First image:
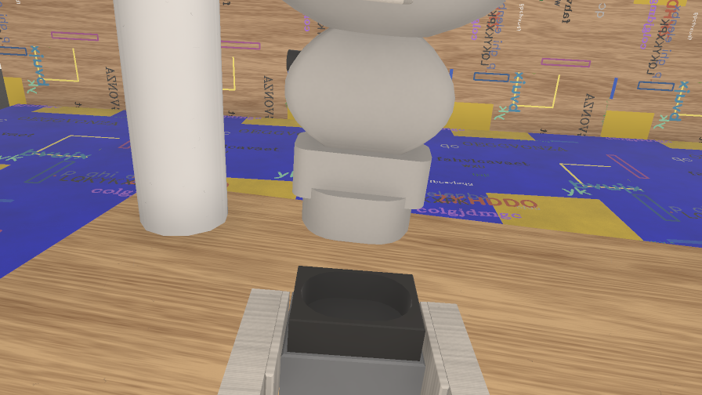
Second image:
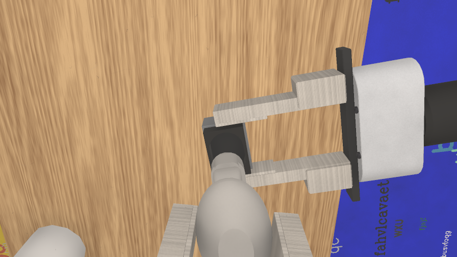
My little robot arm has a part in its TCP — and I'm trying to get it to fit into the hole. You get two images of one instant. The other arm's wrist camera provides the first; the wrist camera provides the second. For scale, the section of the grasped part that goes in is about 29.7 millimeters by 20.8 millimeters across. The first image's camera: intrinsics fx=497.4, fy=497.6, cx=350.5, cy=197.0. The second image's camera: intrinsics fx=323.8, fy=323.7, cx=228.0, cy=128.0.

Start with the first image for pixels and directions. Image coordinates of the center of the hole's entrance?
(356, 294)
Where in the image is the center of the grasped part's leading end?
(354, 224)
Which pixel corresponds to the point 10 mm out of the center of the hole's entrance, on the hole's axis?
(360, 265)
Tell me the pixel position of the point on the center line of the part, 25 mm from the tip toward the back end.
(364, 138)
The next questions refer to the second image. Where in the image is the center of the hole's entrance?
(227, 154)
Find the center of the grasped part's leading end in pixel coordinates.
(228, 172)
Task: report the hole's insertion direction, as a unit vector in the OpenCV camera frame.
[0.01, -0.33, 0.95]
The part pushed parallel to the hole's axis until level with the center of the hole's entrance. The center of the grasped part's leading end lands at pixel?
(228, 157)
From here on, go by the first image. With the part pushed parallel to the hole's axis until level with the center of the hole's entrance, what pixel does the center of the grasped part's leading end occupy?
(347, 293)
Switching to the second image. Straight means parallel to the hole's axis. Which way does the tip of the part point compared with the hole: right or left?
Left
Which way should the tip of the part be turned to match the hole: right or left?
Right
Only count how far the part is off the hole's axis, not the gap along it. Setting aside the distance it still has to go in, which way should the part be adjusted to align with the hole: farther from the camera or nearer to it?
Nearer
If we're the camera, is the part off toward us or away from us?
away from us
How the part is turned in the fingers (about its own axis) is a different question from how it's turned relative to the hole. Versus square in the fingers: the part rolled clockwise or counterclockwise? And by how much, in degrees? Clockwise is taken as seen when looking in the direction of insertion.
12.9 deg counterclockwise
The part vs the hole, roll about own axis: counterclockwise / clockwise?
clockwise
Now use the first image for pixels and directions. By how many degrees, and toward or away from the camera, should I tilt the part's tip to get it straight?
3.0 degrees, toward the camera.
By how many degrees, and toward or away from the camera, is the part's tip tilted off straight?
3.0 degrees, away from the camera.
